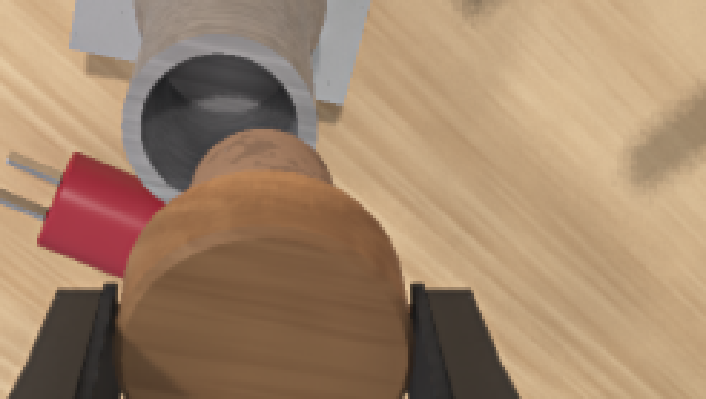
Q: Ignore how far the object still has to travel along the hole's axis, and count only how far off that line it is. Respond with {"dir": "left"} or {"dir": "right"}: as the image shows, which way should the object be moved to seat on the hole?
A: {"dir": "left"}

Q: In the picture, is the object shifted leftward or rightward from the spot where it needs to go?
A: It's shifted rightward.

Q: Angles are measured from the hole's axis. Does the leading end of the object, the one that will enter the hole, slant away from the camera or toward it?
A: toward

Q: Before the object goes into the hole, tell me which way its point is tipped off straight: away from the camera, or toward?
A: Toward

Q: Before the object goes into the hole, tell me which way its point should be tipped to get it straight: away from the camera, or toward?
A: Away
